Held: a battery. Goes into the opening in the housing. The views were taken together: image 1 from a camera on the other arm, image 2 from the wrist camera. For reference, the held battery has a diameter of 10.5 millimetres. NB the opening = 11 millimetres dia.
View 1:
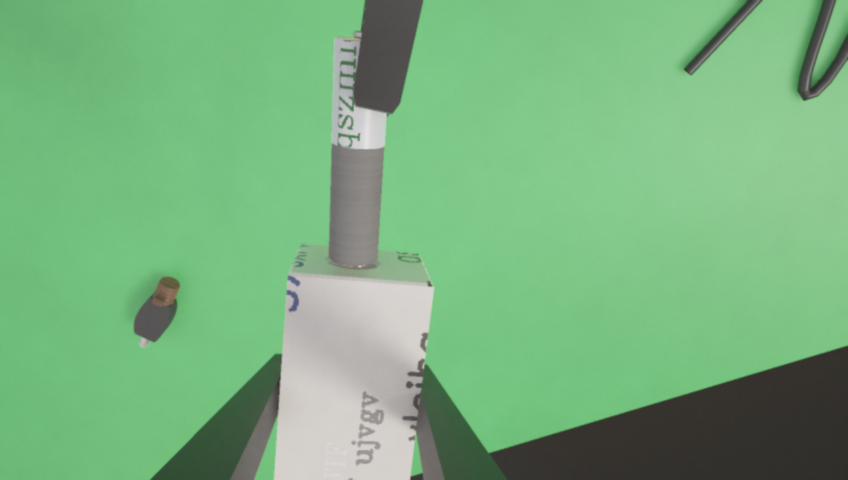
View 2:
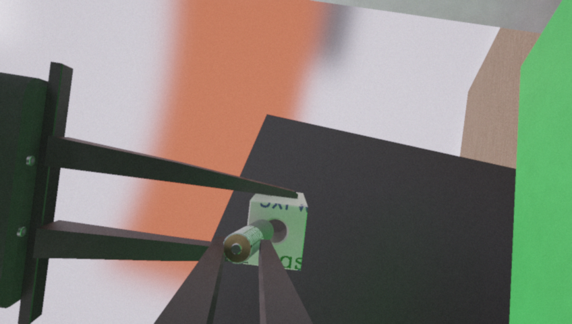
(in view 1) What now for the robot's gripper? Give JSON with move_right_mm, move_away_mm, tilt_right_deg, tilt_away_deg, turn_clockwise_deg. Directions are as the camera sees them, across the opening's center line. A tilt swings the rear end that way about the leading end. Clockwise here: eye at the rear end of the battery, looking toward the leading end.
{"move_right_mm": 0.0, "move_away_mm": 5.7, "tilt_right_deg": 3, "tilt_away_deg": 8, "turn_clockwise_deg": 0}
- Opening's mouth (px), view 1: (352, 261)
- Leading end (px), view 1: (353, 257)
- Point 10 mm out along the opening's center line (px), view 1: (356, 217)
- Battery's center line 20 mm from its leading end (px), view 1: (357, 165)
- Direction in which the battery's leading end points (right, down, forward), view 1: [-0.08, 0.93, 0.35]
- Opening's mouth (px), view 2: (275, 231)
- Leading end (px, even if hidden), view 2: (262, 230)
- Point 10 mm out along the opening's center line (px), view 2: (274, 236)
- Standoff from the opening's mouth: 2.3 mm
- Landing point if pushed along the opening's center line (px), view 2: (262, 229)
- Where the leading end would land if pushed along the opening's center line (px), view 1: (352, 268)
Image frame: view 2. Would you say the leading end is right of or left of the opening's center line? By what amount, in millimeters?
5.6 mm left
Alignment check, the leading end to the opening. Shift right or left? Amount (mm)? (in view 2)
5.6 mm right
